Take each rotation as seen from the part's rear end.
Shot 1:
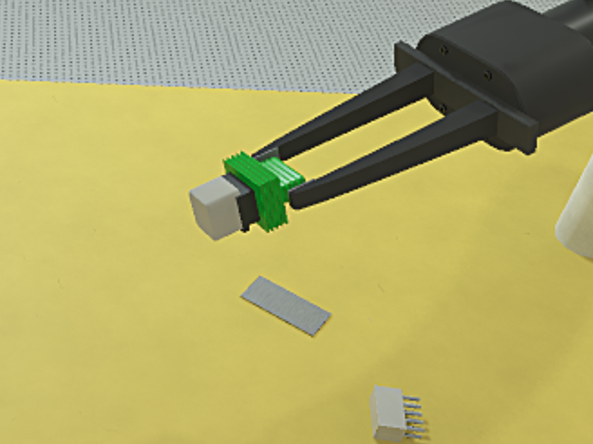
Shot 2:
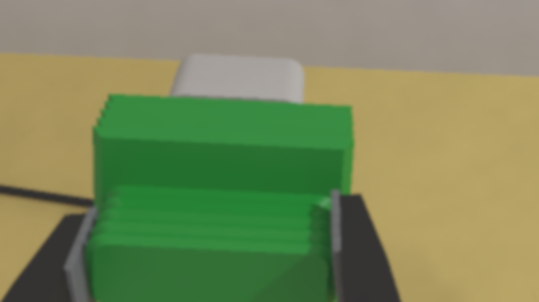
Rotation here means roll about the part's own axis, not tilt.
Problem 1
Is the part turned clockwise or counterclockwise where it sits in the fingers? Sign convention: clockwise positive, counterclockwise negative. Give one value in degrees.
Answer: 7.8
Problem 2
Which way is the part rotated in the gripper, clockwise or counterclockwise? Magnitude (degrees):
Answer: 7.8° clockwise
